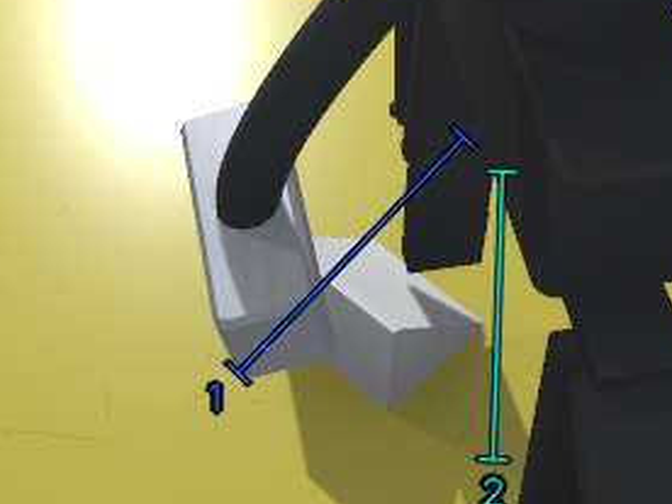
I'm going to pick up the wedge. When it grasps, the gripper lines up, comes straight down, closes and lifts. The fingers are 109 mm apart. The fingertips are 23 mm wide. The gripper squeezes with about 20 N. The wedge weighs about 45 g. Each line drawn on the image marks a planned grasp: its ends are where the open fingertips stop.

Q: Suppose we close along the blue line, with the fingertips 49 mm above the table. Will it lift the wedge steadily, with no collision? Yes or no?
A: No
